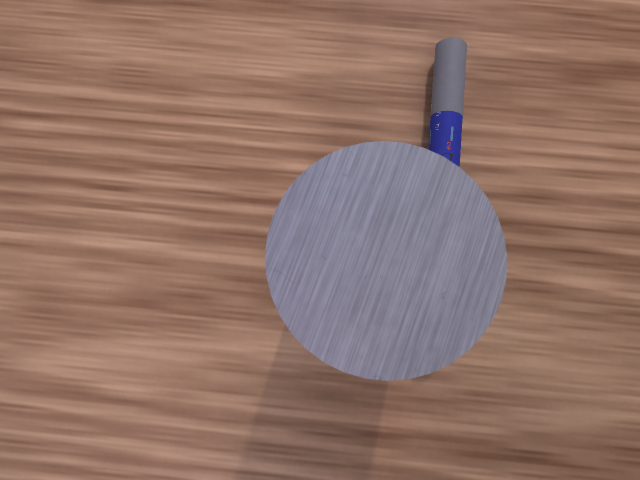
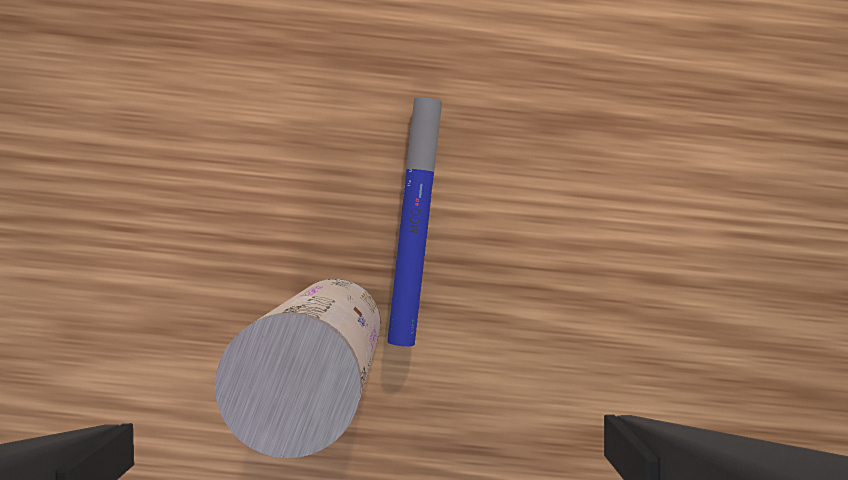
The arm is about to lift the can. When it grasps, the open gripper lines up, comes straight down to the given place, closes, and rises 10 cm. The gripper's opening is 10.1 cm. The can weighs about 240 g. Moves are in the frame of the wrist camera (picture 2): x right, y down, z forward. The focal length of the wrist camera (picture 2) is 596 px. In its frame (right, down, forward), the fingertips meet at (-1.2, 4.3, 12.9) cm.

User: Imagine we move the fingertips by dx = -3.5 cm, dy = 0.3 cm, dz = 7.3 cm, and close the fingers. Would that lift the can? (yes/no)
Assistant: no
